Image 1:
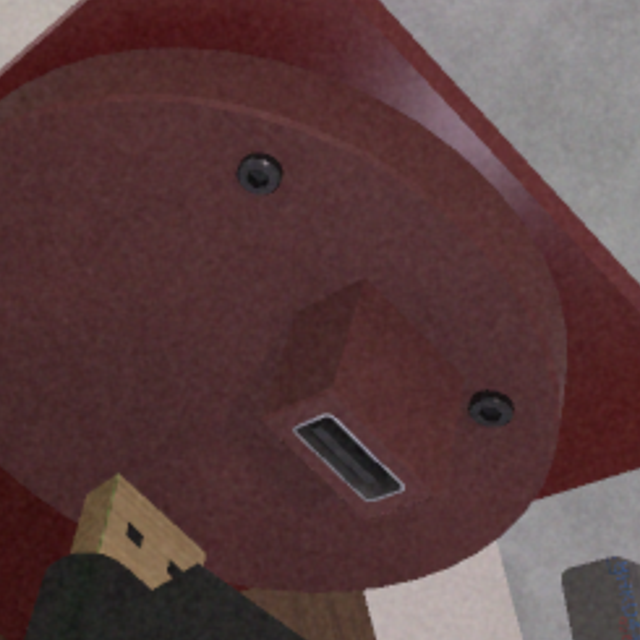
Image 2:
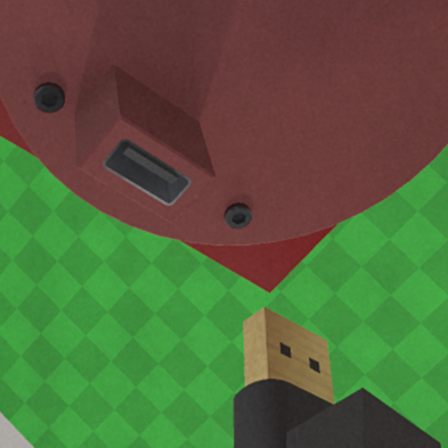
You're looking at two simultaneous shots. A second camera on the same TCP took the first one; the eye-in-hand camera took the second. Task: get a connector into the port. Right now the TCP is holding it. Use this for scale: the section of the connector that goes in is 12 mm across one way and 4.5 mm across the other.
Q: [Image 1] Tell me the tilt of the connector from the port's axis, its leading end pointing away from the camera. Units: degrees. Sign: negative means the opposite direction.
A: 13
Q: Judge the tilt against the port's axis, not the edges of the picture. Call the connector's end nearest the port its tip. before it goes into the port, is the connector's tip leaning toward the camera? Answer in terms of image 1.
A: no
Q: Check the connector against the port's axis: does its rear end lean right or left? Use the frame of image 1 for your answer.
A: right
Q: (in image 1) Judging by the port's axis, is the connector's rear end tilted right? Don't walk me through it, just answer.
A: yes
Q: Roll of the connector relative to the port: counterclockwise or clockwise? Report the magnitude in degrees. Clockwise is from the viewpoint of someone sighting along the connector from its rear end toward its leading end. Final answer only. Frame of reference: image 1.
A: counterclockwise, 1°
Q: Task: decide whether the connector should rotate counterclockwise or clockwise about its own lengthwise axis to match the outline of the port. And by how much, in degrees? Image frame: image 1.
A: clockwise, 1°
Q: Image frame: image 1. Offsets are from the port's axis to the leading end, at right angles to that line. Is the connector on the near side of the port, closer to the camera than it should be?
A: Yes
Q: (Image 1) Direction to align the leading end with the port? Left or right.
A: right
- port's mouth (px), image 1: (349, 458)
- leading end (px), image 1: (146, 523)
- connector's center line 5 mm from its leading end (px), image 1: (138, 559)
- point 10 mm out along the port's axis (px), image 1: (330, 527)
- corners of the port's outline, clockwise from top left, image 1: (294, 429), (329, 414), (404, 487), (368, 500)
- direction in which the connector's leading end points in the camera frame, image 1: [0.23, -0.48, 0.85]
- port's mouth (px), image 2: (147, 173)
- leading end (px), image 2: (285, 330)
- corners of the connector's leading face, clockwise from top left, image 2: (242, 321), (264, 305), (328, 339), (305, 354)
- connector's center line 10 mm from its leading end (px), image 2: (290, 393)
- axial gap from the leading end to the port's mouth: 25.2 mm
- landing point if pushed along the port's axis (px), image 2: (251, 227)
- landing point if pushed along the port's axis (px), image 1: (218, 345)
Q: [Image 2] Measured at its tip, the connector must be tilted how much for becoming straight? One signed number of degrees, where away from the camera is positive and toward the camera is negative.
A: +10°
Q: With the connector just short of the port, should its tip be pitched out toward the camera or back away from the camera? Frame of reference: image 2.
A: Back away from the camera
